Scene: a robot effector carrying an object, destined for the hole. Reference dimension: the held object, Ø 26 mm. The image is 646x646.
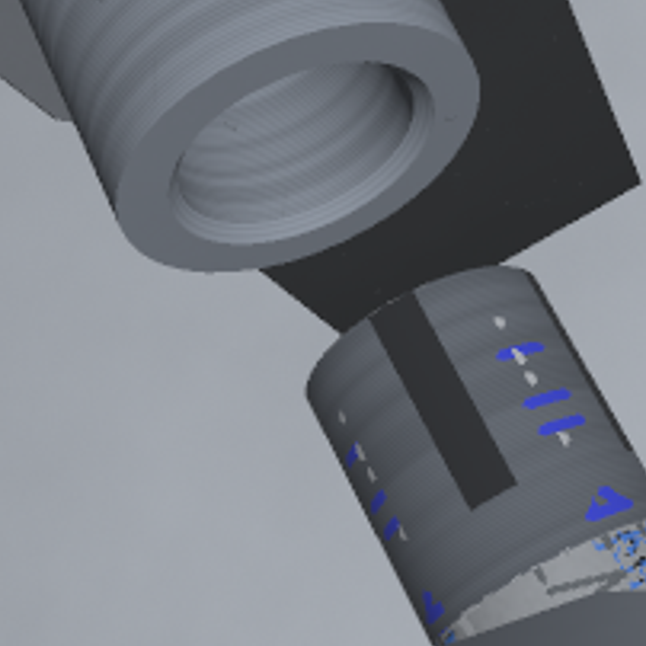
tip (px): (422, 340)
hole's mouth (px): (305, 158)
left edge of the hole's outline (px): (191, 213)
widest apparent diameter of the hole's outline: 253 px
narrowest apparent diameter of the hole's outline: 134 px
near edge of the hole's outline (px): (271, 93)
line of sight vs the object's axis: 68 degrees
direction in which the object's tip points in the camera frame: [-0.47, -0.84, 0.26]
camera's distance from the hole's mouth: 15.4 cm
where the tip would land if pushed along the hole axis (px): (327, 151)
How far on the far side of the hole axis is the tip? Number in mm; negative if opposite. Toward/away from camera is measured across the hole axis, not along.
0.6
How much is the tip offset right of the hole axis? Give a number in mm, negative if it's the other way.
2.5
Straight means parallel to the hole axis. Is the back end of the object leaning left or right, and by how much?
Right, 2°
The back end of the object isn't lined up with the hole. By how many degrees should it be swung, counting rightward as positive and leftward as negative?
-2°
